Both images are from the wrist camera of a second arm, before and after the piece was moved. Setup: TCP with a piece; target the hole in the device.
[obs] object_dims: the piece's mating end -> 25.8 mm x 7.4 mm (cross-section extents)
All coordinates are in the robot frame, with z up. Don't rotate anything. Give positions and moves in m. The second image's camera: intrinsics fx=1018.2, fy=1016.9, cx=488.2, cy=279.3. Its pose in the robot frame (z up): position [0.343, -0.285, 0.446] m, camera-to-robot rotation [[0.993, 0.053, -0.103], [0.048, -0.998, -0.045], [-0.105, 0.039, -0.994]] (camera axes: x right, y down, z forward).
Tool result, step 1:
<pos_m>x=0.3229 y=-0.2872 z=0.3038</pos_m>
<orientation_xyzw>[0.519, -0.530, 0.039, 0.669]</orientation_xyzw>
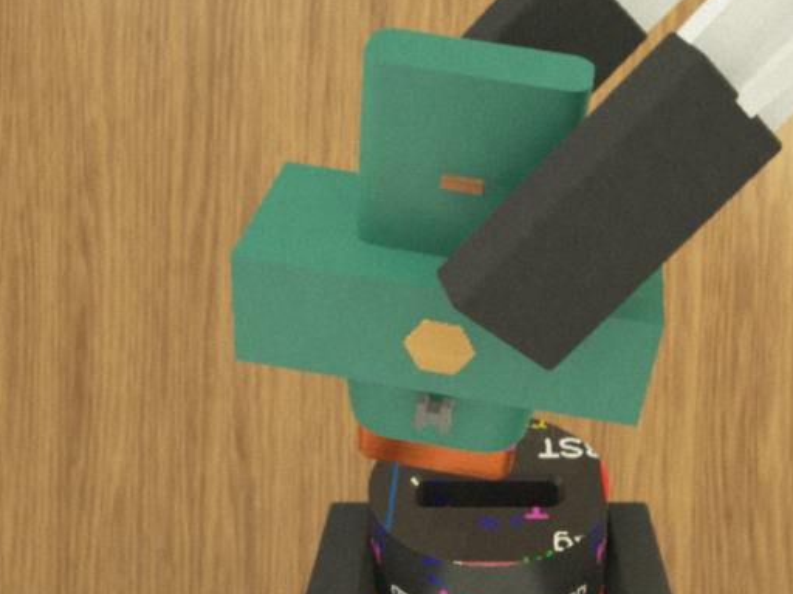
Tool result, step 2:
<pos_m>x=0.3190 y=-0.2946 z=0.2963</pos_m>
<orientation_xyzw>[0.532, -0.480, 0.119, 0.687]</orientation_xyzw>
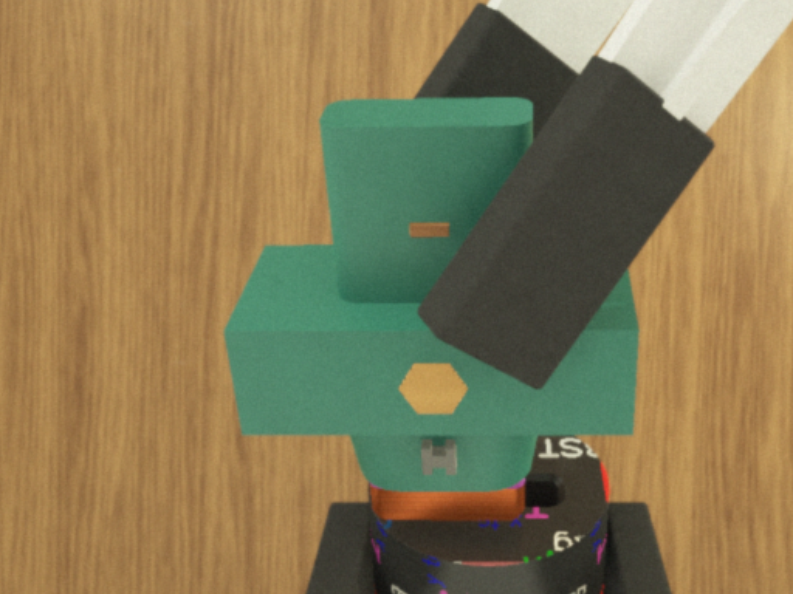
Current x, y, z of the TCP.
x=0.3190 y=-0.2946 z=0.2963
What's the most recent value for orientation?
[0.532, -0.480, 0.119, 0.687]
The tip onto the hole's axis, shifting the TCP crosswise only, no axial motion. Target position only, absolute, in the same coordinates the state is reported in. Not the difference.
x=0.3244 y=-0.2908 z=0.2879
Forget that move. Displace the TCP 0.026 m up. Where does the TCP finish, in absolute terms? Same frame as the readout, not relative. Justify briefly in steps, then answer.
Now at x=0.3190 y=-0.2946 z=0.2963
Move by x=0.0000 y=0.0000 z=0.0260
x: 0.3190 + 0.0000 = 0.3190
y: -0.2946 + 0.0000 = -0.2946
z: 0.2963 + 0.0260 = 0.3223
So: x=0.3190 y=-0.2946 z=0.3223
